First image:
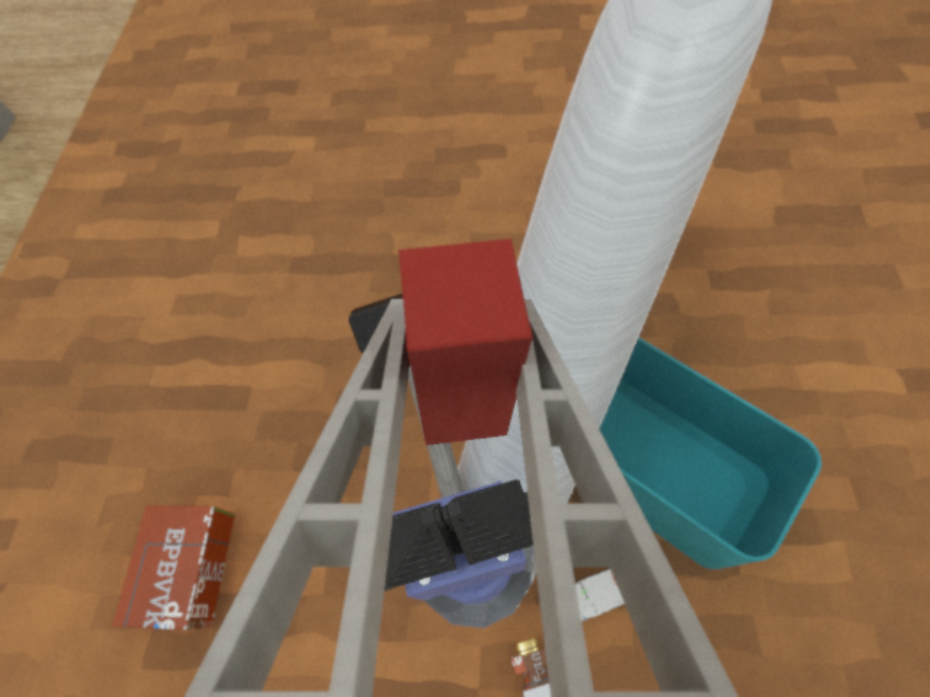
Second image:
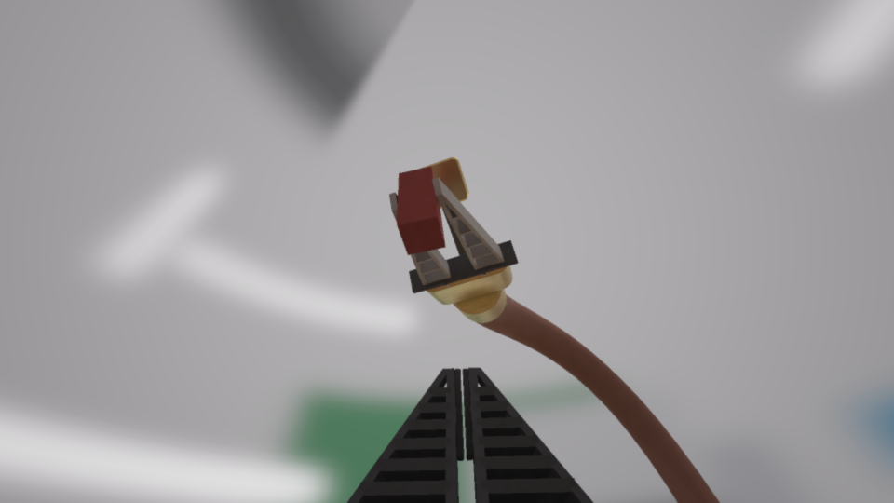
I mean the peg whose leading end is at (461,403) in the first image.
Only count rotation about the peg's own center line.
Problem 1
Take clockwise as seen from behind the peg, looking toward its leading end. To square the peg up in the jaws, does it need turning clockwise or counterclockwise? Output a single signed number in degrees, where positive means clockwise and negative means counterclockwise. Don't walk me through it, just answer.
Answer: 7
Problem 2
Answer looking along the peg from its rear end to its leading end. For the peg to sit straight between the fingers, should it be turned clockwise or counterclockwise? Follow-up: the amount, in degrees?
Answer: Clockwise, 7°
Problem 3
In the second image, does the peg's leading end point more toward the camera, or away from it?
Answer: Toward
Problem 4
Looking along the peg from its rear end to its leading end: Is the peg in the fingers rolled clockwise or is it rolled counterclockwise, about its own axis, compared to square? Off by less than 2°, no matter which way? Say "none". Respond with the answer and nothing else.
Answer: Counterclockwise
